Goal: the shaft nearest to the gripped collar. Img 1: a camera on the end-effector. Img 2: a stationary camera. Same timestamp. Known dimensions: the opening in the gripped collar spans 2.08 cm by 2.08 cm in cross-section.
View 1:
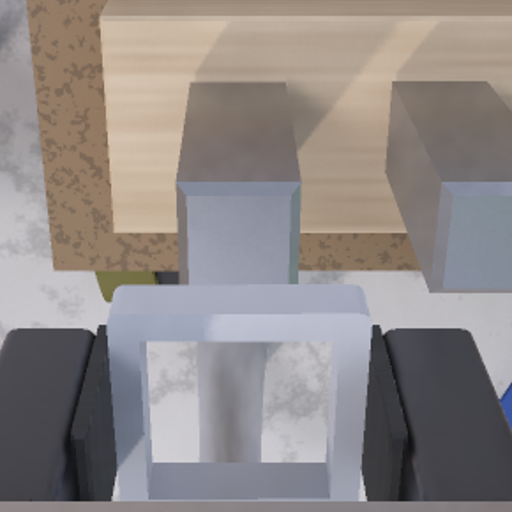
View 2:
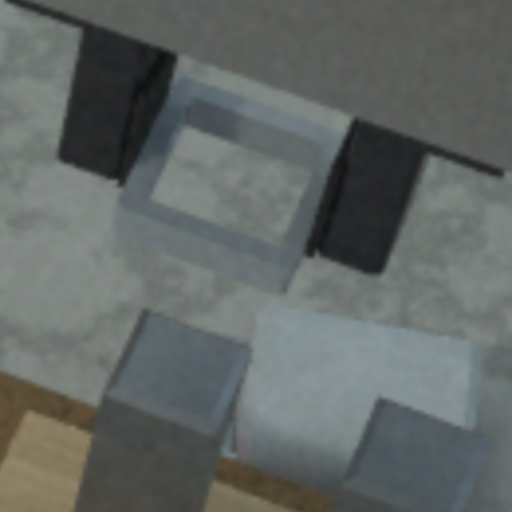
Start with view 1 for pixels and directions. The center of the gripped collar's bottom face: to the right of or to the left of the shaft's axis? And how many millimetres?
0.0 mm

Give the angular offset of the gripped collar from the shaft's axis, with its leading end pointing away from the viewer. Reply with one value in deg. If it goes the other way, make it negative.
0

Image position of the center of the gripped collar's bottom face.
(239, 389)

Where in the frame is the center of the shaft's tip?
(238, 243)

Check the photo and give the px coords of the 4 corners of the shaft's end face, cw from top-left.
(186, 196), (290, 195), (288, 289), (189, 289)

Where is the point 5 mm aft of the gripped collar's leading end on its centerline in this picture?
(239, 414)

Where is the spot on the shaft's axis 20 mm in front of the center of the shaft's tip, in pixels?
(239, 305)

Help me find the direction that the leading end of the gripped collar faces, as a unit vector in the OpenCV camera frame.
[0.00, -0.50, 0.87]

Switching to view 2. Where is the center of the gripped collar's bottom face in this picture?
(226, 199)

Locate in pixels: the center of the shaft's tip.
(179, 366)

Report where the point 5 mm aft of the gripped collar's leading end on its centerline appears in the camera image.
(232, 178)

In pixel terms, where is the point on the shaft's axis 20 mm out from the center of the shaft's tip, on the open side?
(200, 292)

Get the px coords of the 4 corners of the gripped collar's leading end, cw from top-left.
(171, 103), (344, 165), (284, 299), (107, 233)

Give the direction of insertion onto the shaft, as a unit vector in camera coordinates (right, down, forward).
[-0.03, 0.52, 0.86]

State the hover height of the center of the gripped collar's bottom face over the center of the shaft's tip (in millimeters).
42.5

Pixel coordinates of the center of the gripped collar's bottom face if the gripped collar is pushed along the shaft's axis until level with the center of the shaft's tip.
(181, 361)

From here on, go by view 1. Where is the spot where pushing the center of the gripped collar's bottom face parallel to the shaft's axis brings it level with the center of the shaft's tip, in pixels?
(238, 238)

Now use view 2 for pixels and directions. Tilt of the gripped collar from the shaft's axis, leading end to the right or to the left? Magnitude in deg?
0 degrees

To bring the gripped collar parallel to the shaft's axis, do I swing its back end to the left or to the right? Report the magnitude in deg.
0 degrees

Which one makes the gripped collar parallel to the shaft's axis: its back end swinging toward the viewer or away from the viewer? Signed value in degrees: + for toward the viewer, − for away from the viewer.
0
